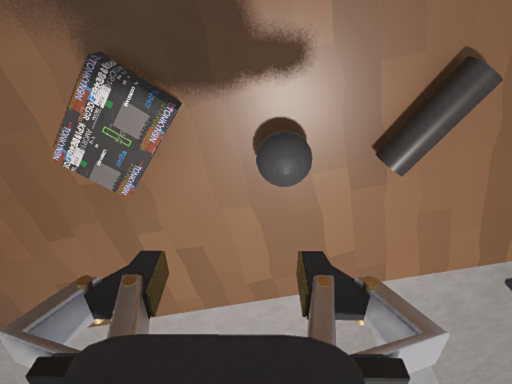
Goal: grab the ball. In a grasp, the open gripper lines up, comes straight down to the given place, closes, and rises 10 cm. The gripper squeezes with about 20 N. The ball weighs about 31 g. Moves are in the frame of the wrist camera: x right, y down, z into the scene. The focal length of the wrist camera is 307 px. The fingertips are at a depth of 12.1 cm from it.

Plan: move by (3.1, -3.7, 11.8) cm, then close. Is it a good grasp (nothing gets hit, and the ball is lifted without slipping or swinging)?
No.

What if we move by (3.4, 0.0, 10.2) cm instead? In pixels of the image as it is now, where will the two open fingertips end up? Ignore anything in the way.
(255, 230) and (325, 230)

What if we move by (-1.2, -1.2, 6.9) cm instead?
(180, 218) and (263, 218)

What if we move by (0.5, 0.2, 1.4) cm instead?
(187, 259) and (303, 259)

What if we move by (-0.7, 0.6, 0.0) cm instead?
(149, 278) and (279, 278)
